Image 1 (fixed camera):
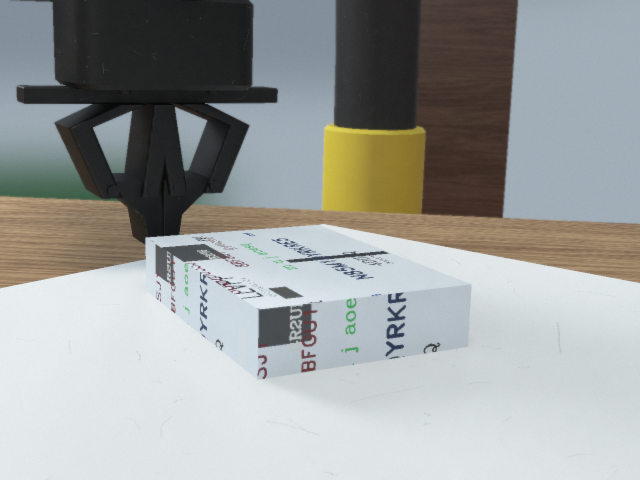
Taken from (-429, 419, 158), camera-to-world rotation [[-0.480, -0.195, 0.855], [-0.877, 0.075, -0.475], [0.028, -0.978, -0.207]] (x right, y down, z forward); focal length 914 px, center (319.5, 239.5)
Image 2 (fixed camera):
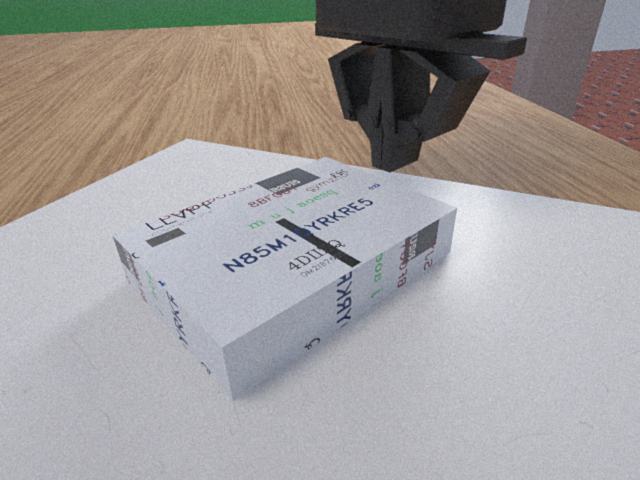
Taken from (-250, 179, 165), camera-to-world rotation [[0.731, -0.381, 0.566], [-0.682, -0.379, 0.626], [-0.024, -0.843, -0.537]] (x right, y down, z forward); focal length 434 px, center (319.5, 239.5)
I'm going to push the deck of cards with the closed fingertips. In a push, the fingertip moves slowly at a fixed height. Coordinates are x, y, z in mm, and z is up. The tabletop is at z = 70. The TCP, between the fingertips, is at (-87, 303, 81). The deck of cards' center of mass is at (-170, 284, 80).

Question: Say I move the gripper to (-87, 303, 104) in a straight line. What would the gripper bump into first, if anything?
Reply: Nothing
